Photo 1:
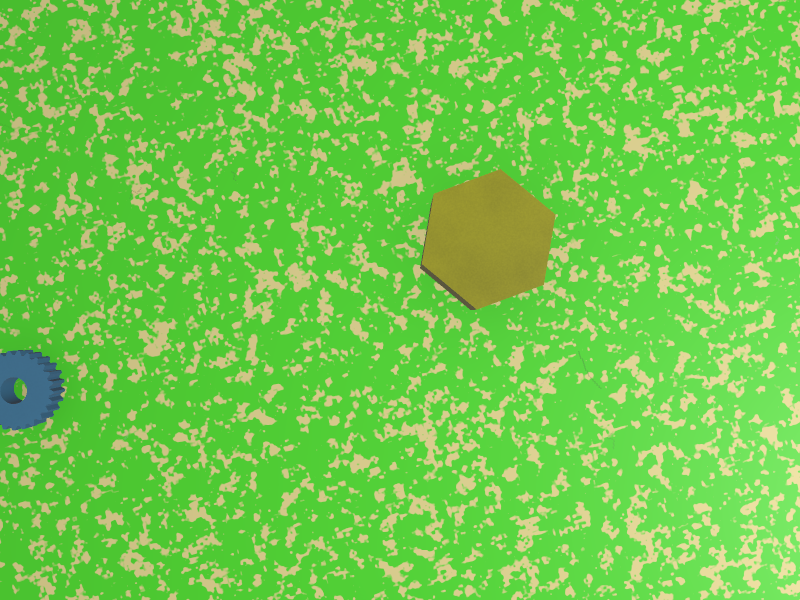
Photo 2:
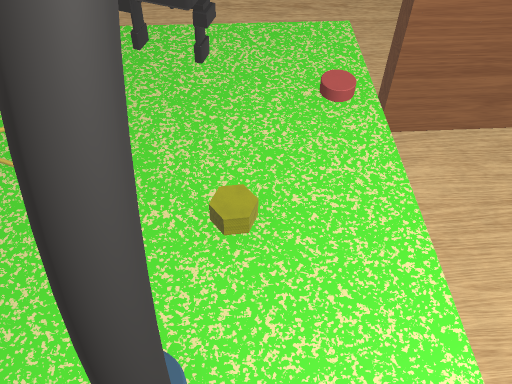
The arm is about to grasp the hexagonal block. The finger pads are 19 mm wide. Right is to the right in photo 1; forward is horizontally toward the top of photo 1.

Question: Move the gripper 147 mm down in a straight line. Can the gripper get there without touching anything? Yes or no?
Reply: Yes
